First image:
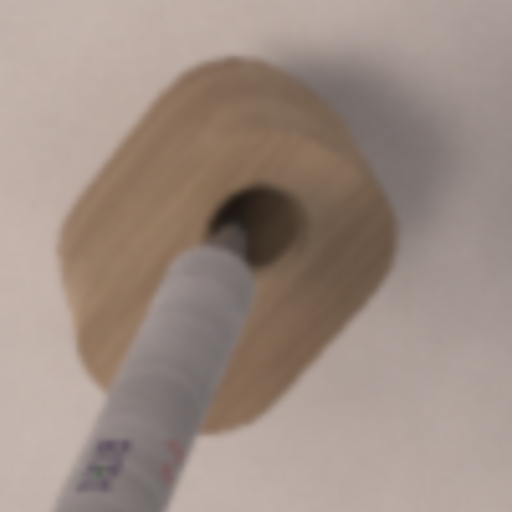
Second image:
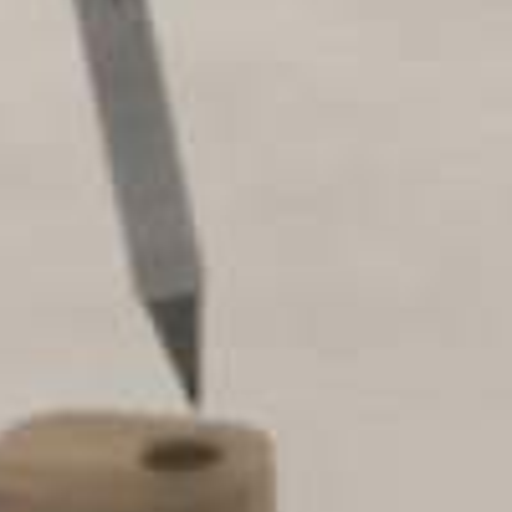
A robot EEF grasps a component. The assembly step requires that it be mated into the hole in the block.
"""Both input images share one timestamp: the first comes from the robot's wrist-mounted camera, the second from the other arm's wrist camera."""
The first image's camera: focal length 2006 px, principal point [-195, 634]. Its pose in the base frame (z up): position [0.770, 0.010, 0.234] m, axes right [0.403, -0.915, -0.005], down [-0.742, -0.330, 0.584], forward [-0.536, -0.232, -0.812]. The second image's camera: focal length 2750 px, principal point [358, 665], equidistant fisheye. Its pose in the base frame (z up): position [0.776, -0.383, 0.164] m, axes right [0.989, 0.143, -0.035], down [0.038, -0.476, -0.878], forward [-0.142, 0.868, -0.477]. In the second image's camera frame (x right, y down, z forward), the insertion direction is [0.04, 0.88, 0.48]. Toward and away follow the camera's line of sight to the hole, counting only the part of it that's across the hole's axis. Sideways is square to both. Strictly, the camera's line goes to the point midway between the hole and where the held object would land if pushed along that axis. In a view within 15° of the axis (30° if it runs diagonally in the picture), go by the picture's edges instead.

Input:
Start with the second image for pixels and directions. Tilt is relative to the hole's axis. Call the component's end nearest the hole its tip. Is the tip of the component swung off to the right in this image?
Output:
Yes.

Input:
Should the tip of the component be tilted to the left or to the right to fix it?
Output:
The tip should be tilted to the left.

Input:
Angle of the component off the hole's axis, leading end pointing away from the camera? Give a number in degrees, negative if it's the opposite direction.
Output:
-20

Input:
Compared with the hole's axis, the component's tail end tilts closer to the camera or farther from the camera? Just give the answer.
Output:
farther

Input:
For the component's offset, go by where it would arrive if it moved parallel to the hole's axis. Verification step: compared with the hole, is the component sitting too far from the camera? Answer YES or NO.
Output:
YES

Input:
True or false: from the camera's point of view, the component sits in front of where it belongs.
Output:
False
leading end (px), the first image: [239, 222]
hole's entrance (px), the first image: [255, 232]
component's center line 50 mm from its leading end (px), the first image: [127, 470]
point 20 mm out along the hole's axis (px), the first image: [289, 312]
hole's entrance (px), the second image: [180, 452]
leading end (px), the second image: [196, 410]
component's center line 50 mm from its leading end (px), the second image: [115, 25]
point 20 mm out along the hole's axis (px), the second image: [169, 305]
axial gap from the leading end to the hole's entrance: 4 mm
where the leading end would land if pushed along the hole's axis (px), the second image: [198, 440]
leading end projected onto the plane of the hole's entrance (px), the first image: [233, 206]

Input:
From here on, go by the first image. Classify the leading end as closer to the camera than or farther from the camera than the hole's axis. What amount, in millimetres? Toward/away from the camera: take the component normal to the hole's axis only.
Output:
closer, 4 mm
